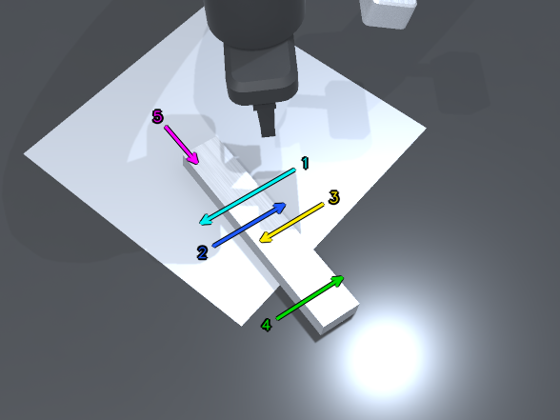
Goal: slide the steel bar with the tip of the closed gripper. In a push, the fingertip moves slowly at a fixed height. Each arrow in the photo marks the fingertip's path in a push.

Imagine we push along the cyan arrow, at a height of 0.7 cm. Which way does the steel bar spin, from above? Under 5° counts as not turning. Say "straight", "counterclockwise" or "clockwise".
counterclockwise
